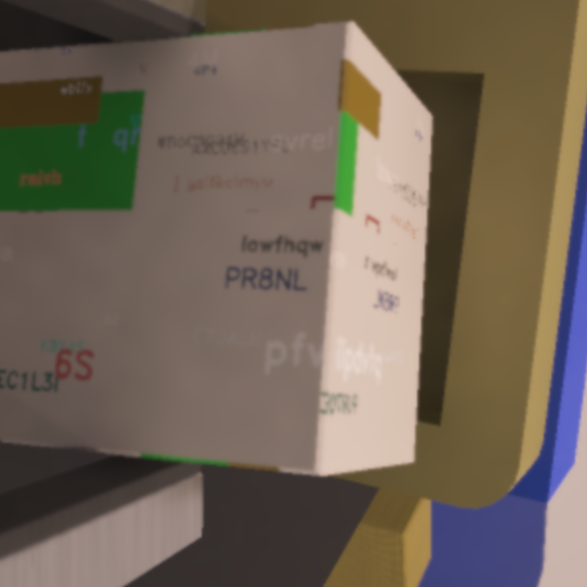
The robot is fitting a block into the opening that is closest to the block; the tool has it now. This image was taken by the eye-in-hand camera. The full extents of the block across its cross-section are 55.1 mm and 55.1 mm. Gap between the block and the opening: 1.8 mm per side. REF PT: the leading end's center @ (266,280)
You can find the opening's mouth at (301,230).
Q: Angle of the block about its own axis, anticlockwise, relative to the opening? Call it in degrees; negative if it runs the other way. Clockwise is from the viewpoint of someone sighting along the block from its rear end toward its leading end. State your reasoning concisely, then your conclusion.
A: Across its leading end, its midline runs from (253,446) to (279,124)
Matched to the opening, that would run from (235,443) to (296,124)
So it's rolled about 7° anticlockwise
So: 7

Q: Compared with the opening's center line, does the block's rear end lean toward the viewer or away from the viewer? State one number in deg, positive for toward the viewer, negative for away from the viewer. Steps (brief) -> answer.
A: Leading end at (266,280)
30 mm back along its center line: (176,250)
If it were straight, that would be at (169,287)
The difference has a component of 5.5 px toward the viewer
At about 6.13 px/mm, that's 5.5 / 6.13 = 0.9 mm
Its rear end leans asin(0.9 / 30) = 2° that way, so its leading end points away from the viewer
So: 2

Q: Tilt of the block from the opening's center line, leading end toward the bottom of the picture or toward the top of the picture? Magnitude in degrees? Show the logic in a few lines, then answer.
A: Leading end at (266,280)
30 mm back along its center line: (176,250)
If it were straight, that would be at (169,287)
The difference has a component of 36.4 px toward the top of the picture
At about 7.17 px/mm, that's 36.4 / 7.17 = 5.1 mm
Its rear end leans asin(5.1 / 30) = 10° that way, so its leading end points toward the bottom of the picture
So: 10° down

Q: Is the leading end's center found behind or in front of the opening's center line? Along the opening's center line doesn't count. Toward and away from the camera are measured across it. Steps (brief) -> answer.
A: Leading end at (266,280), opening at (301,230)
Gap along the axis ≈ 8.6 mm
Pushed straight in, it lands at (288,279)
Its miss has a component of 13.7 px away from the viewer
Scale that way ≈ 5.11 px/mm
Offset = 13.7 / 5.11 = 2.7 mm
So: behind

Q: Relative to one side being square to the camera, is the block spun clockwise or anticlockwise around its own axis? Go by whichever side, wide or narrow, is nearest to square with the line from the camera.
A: anticlockwise
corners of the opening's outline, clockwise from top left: (179,56), (484,73), (440,426), (145,364)
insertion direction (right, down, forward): [0.39, 0.01, 0.92]
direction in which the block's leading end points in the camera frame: [0.36, 0.18, 0.92]
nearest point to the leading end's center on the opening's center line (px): (280,228)
